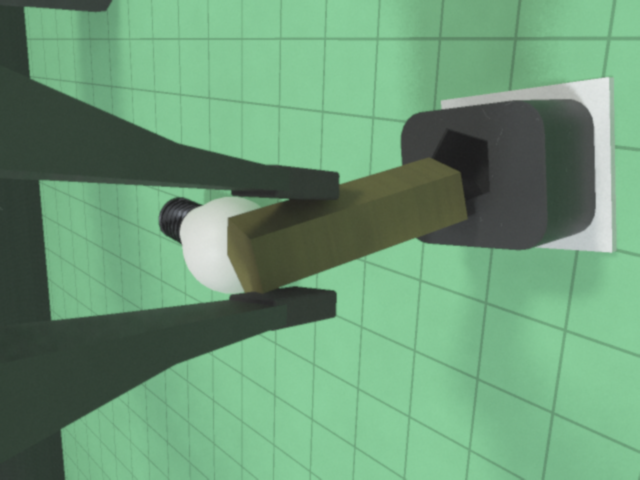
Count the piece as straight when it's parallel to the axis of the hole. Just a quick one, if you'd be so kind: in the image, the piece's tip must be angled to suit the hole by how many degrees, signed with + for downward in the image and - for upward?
+7.2°
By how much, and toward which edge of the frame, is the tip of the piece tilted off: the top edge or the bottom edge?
7.2° toward the top edge
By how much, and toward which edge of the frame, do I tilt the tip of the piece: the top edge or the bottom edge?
7.2° toward the bottom edge
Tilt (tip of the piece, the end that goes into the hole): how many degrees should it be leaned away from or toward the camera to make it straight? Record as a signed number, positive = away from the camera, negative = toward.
14.8°
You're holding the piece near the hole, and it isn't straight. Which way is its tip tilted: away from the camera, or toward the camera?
toward
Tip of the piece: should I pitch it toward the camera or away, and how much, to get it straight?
Away, 14.8°
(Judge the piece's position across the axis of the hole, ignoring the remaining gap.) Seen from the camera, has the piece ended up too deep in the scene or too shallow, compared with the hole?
Too deep
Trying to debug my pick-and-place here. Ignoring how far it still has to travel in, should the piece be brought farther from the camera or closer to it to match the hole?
Closer
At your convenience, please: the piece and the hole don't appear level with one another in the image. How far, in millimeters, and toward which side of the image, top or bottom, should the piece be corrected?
Toward the top, 7.5 mm
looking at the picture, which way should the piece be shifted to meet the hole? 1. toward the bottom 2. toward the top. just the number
2
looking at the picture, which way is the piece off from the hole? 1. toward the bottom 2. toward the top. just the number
1
